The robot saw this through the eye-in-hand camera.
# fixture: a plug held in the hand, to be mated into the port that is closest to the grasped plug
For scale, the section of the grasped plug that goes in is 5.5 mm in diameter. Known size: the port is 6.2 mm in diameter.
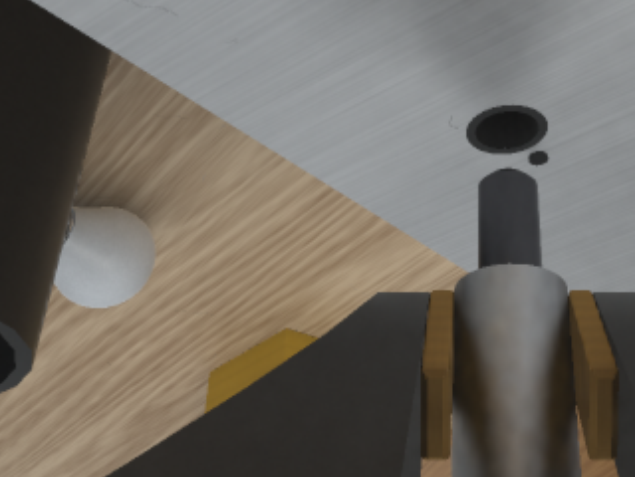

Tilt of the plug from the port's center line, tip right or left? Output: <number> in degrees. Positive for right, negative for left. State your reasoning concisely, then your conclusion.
Tip at (507, 180)
20 mm back along its center line: (513, 399)
If it were straight, that would be at (534, 399)
The difference has a component of 20.0 px left
At about 12.95 px/mm, that's 20.0 / 12.95 = 1.5 mm
Its rear end leans asin(1.5 / 20) = 4° that way, so its tip points right
=> 4
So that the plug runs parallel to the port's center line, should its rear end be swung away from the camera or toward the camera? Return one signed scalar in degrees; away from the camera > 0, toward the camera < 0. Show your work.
If it were straight, the plug would be seen about 57° from end-on
It's seen about 57° from end-on
Its rear end leans 57 - 57 = 0°
=> 0
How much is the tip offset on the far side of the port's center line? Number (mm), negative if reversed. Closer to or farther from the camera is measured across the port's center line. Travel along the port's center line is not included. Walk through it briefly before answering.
Tip at (507, 180), port at (506, 130)
Gap along the axis ≈ 6.1 mm
Pushed straight in, it lands at (501, 126)
Its miss has a component of 4.5 px toward the camera
Scale that way ≈ 6.08 px/mm
Offset = 4.5 / 6.08 = 0.7 mm
=> -0.7
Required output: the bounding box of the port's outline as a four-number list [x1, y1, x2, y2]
[475, 110, 538, 148]
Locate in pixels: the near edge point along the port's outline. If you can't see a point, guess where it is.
(504, 111)
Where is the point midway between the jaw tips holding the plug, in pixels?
(510, 326)
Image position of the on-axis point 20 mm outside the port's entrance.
(531, 327)
